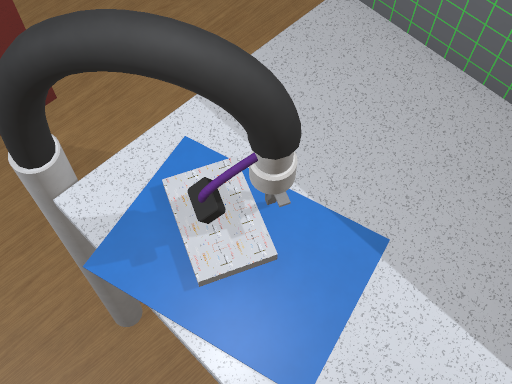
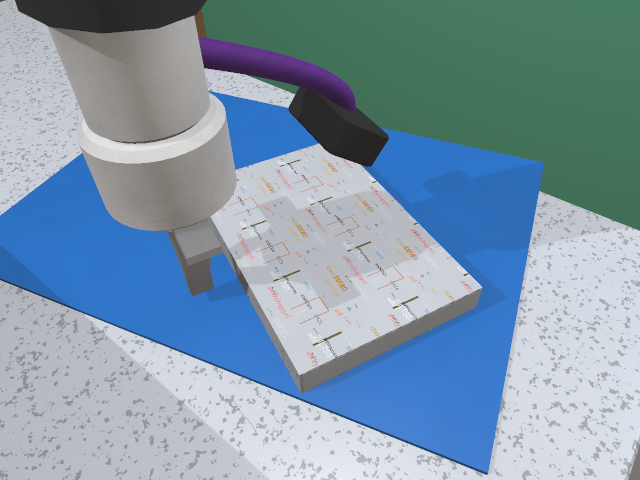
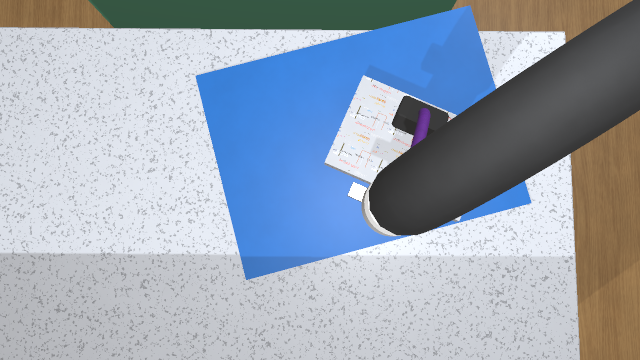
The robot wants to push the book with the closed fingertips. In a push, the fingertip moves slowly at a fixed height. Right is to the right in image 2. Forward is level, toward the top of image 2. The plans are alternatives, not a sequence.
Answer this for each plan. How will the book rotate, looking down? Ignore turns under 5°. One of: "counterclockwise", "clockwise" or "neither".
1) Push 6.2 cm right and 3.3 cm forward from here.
neither
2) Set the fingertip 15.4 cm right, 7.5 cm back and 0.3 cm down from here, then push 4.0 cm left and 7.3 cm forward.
neither
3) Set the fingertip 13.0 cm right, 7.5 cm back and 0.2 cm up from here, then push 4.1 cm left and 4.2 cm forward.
clockwise
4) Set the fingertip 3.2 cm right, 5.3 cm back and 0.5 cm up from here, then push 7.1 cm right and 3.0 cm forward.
counterclockwise
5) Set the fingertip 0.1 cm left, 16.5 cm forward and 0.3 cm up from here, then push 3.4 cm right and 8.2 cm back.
counterclockwise
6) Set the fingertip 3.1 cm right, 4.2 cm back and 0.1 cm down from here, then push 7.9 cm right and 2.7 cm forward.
counterclockwise
